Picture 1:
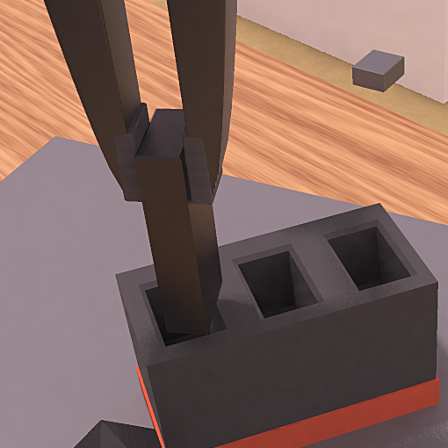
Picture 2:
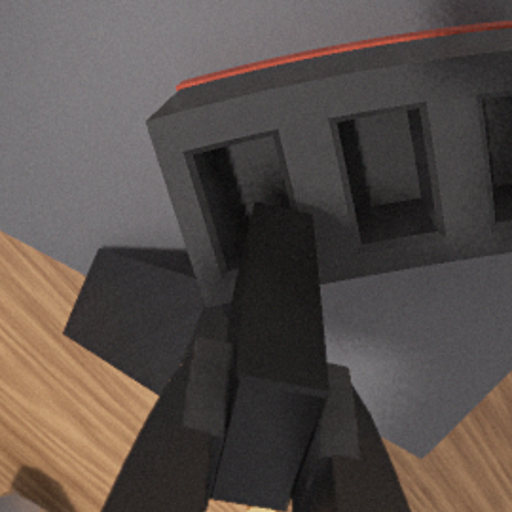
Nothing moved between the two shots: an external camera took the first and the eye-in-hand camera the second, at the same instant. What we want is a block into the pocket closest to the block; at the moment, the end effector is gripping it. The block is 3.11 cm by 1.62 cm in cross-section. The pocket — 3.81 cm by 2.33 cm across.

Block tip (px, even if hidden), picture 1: (195, 307)
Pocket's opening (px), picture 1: (181, 306)
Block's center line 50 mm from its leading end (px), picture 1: (179, 206)
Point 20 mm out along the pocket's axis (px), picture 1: (173, 268)
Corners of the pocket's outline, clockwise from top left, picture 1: (143, 286), (196, 272), (221, 327), (164, 343)
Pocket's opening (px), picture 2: (248, 208)
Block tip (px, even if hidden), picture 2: (271, 256)
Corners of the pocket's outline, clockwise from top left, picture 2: (191, 156), (272, 137), (302, 258), (227, 273)
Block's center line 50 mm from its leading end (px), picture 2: (267, 354)
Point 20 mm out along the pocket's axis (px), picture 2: (243, 233)
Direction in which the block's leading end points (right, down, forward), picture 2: [0.00, -0.64, 0.77]
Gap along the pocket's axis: 8 mm
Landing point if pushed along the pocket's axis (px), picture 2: (272, 244)
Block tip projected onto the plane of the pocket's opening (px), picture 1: (198, 323)
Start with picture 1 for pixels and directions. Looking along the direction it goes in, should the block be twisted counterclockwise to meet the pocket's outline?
Yes.
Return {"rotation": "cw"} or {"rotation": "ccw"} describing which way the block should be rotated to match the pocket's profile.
{"rotation": "ccw"}
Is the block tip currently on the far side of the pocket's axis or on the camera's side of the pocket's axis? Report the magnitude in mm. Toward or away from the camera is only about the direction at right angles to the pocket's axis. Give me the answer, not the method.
Camera's side, 12 mm
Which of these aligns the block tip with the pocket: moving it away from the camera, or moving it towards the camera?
Away
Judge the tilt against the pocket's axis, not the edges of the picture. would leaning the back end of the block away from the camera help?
yes
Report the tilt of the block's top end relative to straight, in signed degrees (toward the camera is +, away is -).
+2°
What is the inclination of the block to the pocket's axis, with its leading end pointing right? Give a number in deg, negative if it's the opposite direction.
-1
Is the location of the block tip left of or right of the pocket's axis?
Right
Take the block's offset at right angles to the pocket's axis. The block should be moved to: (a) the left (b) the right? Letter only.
a
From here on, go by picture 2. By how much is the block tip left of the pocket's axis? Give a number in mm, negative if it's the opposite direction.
-8
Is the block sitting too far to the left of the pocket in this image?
No
